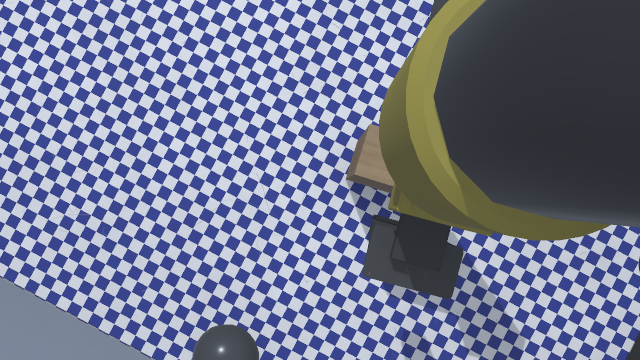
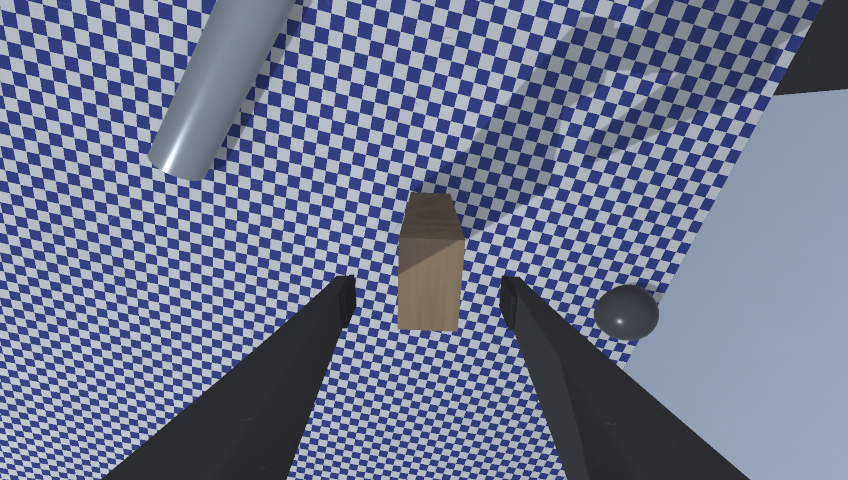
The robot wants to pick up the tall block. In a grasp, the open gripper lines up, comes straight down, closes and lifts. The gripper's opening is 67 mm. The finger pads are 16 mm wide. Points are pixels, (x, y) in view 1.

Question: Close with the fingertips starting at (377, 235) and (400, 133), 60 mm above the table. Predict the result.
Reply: It's held firmly, and lifts cleanly.
